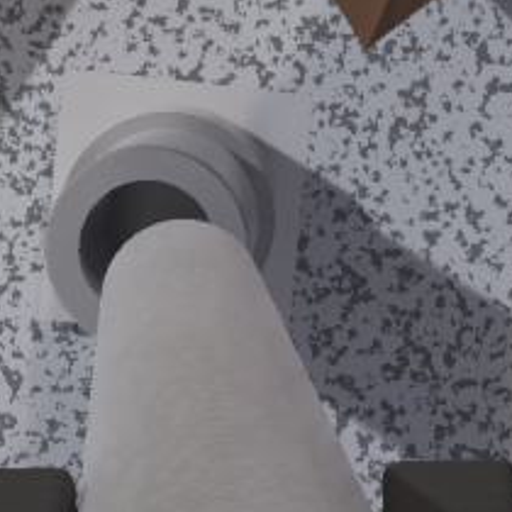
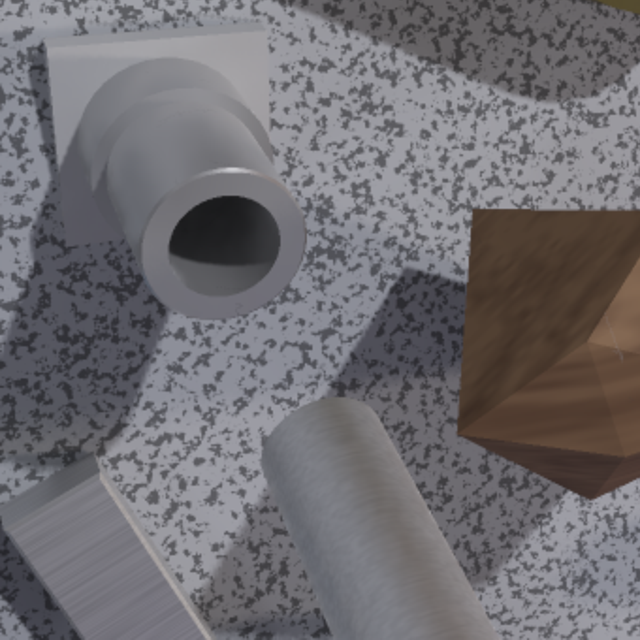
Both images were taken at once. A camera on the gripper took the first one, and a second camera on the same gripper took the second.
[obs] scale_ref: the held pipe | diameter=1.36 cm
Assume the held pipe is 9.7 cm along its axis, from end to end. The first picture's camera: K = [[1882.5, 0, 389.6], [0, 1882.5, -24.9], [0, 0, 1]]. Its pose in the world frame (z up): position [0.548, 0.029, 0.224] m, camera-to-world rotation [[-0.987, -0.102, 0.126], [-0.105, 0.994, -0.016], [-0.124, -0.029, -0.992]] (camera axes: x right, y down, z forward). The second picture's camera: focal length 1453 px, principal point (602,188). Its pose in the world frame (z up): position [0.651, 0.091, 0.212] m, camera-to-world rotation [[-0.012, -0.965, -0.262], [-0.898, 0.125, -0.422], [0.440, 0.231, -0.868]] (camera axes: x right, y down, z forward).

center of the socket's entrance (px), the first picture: (147,248)
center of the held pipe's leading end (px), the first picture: (182,299)
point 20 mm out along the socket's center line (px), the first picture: (127,276)
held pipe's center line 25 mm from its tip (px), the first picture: (191,353)
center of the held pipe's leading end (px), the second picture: (323,448)
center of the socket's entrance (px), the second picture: (225,246)
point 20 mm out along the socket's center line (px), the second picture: (263,317)
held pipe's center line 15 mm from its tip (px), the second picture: (366,538)
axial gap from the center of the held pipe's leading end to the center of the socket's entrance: 40 mm
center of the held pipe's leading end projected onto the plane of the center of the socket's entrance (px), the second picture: (239,289)
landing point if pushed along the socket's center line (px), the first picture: (210,240)
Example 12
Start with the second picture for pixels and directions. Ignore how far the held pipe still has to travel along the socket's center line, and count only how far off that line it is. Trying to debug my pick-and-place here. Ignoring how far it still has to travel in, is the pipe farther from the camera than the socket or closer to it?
Farther
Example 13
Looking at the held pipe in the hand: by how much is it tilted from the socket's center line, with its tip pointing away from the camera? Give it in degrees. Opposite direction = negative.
-6
